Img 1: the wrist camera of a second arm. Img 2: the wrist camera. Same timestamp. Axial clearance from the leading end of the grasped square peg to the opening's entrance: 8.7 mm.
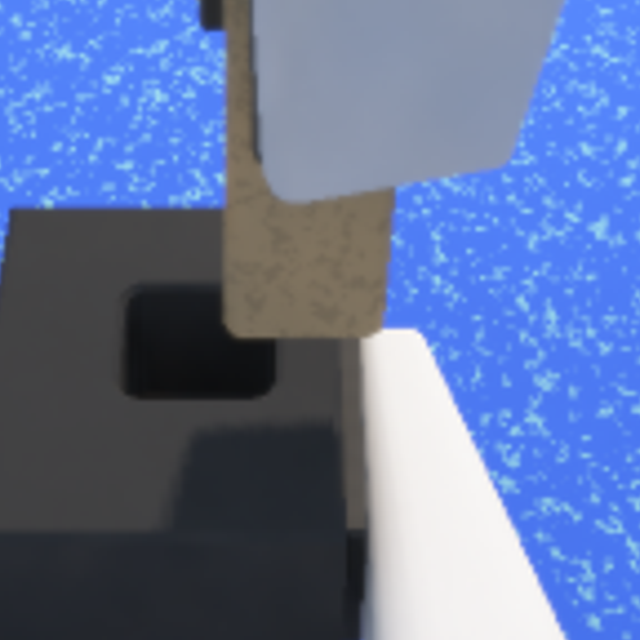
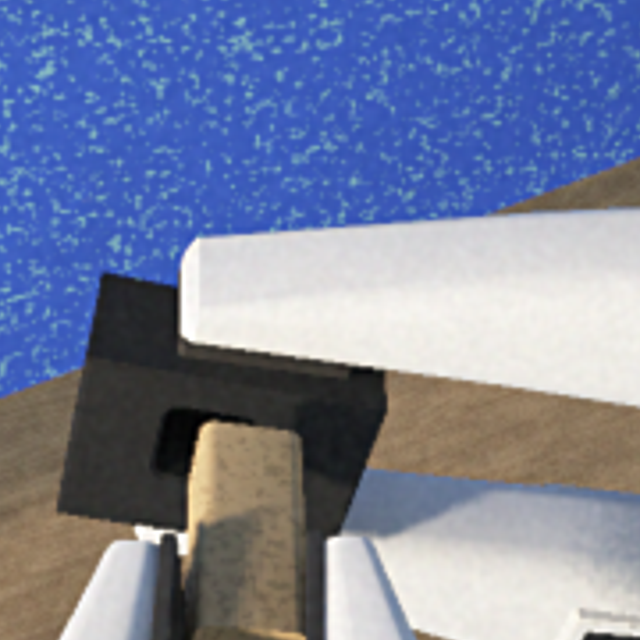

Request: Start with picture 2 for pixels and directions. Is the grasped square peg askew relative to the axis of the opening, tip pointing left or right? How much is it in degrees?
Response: 2 degrees left
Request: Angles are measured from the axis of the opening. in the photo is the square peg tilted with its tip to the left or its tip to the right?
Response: left
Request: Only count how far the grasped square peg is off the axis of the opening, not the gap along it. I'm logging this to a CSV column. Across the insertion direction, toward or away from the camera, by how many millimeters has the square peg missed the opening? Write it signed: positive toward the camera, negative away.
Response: 7.2
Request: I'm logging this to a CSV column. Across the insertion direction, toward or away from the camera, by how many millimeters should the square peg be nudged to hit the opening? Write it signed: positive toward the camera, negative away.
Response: -7.2
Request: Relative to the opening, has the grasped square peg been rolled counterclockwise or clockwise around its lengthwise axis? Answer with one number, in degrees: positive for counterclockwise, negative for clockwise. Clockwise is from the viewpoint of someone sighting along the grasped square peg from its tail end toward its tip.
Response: 2
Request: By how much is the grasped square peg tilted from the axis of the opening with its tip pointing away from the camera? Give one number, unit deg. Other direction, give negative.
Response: 1
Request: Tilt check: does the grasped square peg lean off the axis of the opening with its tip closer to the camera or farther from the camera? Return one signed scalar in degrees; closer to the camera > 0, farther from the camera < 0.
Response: -1
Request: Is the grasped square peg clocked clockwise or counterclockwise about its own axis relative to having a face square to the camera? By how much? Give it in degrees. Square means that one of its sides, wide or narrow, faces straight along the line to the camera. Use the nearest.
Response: 10 degrees clockwise
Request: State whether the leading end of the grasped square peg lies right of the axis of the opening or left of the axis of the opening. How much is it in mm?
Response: 4.2 mm right
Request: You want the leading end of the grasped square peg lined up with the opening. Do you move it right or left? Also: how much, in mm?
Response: 4.2 mm left
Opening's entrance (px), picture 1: [198, 338]
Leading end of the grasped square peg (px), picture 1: [302, 281]
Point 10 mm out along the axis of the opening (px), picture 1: [194, 238]
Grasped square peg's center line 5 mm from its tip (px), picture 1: [305, 229]
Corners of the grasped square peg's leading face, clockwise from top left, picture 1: [223, 228], [375, 227], [386, 337], [225, 338]
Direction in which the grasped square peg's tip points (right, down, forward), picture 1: [-0.04, 0.75, 0.66]
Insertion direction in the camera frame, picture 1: [-0.02, 0.78, 0.63]
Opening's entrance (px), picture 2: [208, 450]
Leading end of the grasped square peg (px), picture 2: [244, 462]
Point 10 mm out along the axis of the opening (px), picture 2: [203, 512]
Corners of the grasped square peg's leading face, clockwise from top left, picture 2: [203, 420], [303, 433], [283, 502], [187, 490]
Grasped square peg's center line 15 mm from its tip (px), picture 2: [244, 563]
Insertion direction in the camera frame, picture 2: [-0.03, -0.68, 0.73]
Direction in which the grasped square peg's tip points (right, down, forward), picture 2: [-0.07, -0.67, 0.74]
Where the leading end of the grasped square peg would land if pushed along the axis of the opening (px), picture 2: [247, 409]
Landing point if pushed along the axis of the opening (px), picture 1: [301, 367]
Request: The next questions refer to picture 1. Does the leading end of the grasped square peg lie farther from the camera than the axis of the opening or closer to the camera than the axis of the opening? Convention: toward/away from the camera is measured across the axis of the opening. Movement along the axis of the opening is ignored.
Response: Closer
